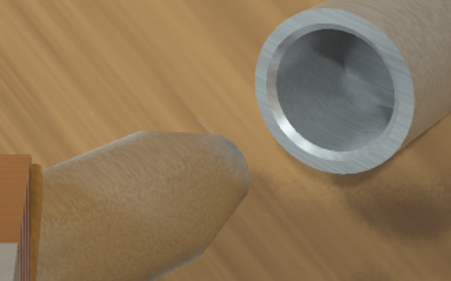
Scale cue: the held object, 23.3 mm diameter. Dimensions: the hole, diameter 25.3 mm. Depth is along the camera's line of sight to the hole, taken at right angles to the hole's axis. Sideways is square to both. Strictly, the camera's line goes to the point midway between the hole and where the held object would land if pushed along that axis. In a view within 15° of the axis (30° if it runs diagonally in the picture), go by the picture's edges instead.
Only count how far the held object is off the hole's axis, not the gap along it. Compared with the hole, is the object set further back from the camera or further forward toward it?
Further back

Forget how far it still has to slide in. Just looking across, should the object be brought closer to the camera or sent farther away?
closer

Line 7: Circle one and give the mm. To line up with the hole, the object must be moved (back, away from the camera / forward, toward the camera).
Forward, toward the camera, 4 mm

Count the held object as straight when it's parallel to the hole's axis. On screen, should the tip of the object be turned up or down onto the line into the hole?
up

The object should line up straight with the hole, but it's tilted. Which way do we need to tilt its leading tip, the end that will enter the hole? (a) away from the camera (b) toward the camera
a

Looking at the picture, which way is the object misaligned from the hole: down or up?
Down

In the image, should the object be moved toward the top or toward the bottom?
Top

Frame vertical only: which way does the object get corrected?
Toward the top
